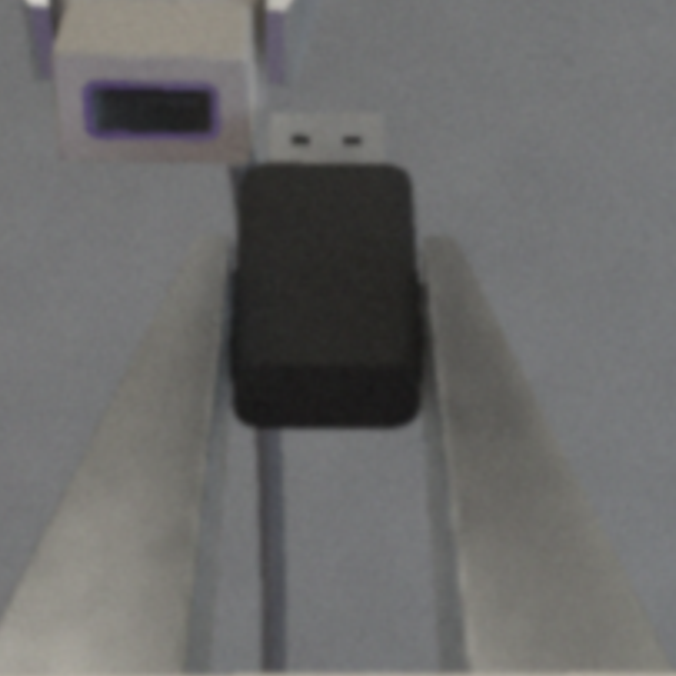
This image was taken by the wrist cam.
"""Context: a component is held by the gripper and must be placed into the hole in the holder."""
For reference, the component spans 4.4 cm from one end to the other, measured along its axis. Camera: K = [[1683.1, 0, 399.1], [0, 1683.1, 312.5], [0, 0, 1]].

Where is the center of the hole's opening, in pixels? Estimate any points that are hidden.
(152, 110)
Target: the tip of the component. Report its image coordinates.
(326, 130)
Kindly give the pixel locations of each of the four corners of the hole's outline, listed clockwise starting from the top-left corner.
(90, 87), (211, 89), (212, 133), (93, 131)
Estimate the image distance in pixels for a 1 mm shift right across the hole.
9.4
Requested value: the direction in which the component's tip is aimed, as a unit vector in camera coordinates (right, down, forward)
[-0.03, -0.62, 0.79]
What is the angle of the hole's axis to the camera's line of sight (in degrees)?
28.7°
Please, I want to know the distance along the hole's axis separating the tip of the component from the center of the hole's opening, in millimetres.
1.4 mm
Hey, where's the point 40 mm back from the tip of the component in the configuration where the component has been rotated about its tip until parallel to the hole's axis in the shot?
(325, 349)
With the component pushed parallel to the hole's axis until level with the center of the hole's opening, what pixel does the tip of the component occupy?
(326, 123)
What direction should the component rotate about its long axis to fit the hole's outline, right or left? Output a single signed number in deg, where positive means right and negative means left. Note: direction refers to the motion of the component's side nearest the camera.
0.6
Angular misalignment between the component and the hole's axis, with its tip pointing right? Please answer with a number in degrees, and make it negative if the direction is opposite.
-0.5
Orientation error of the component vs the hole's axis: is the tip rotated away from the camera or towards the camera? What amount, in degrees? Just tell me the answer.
Towards, 3.1°
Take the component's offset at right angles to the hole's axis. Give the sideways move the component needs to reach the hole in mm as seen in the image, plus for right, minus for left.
-18.7 mm
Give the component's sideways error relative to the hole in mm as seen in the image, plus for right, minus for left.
+18.7 mm
